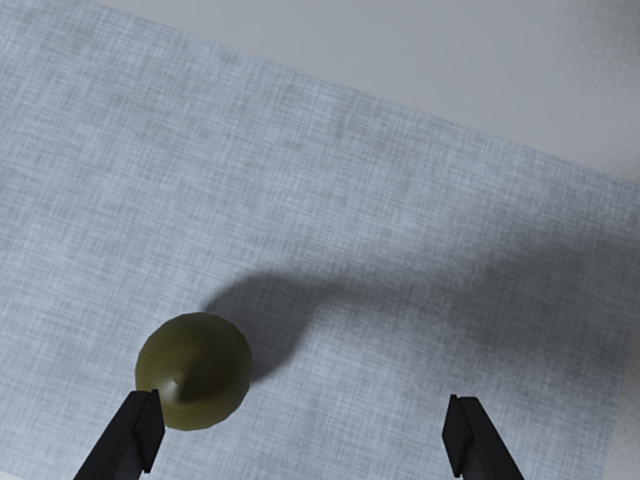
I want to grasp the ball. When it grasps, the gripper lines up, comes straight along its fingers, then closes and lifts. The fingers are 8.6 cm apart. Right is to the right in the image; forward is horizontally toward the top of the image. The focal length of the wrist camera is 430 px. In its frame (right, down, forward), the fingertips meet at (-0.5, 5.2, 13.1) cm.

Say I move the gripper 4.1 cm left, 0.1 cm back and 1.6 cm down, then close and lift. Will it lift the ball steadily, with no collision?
No

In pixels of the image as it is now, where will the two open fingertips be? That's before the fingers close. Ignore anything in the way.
(55, 403) and (312, 407)
